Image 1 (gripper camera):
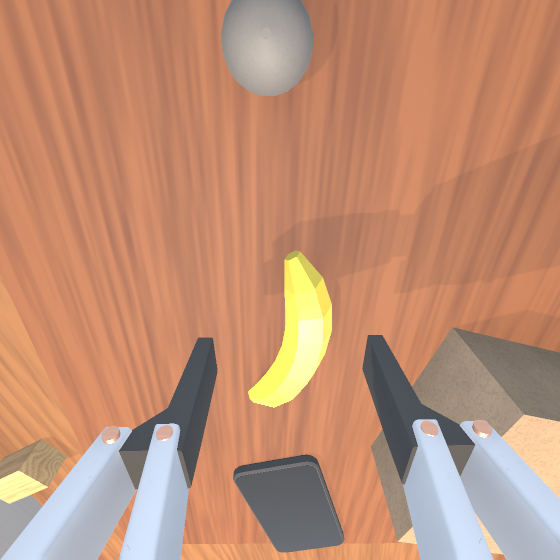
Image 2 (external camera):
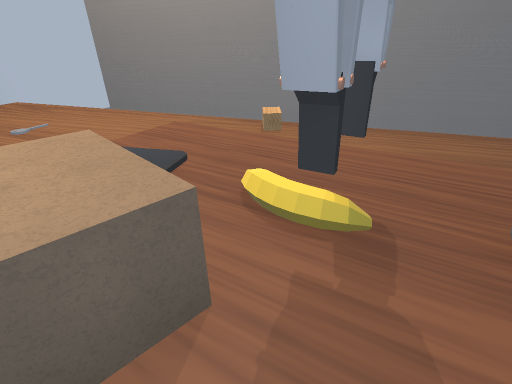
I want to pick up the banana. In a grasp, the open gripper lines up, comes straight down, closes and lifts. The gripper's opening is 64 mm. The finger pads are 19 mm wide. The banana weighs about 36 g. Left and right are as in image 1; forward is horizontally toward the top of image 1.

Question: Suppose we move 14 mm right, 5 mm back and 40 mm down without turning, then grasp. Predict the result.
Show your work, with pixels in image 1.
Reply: Open fingertips: (255, 311) and (371, 310)
Their height above the table: 8 mm
Way in: clear.
The fingers overlap it by 15 mm from their tips.
Width at the pads: 25 mm
Once gripped, the pads press on it head-on.
Weight: about 36 g
Center of mass: (295, 347), 24 mm horizontally from the middle of where it's gripped
The pads can hold that.
Answer: It's held firmly, and lifts cleanly.
